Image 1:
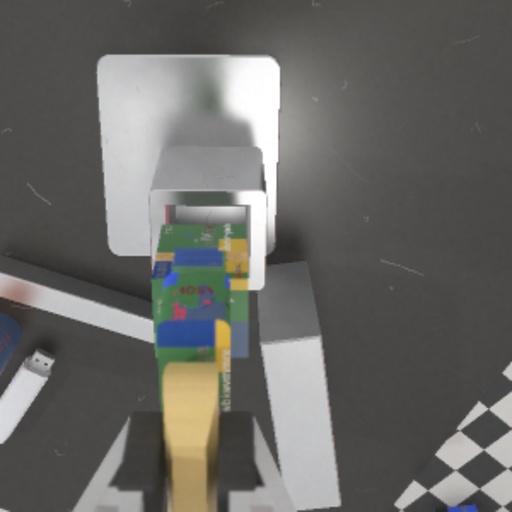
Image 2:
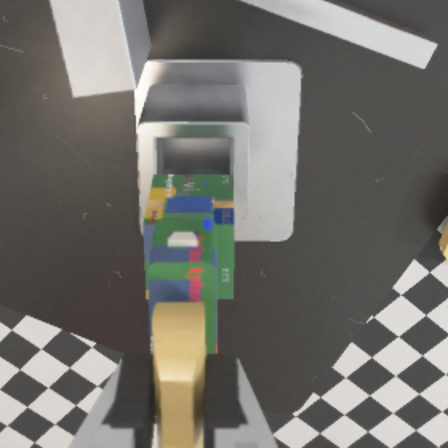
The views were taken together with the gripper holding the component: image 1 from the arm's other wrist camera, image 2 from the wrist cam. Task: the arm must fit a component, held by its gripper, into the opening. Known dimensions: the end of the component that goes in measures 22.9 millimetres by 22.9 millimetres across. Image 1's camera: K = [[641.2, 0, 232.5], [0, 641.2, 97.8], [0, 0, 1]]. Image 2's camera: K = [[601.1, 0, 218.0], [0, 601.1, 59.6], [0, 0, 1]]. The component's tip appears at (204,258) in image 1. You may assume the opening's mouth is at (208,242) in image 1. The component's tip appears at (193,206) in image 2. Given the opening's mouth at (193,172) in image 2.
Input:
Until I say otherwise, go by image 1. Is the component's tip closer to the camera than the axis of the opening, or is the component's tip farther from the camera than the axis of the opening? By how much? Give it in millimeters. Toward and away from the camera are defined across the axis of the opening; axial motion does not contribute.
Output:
3.3 mm closer
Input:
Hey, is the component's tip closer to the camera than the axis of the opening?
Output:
yes
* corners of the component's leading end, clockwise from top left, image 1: (164,224), (243,224), (243,291), (167,291)
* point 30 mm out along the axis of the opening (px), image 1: (204,306)
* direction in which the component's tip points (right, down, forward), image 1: [0.00, -0.33, 0.94]
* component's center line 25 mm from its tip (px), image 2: (189,261)
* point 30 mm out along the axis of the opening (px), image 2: (189,229)
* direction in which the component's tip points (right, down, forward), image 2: [0.00, -0.33, 0.94]
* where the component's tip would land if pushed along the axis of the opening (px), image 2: (195,182)
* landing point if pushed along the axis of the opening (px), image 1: (206,232)
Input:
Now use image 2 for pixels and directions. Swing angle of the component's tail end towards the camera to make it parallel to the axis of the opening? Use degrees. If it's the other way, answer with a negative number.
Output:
0
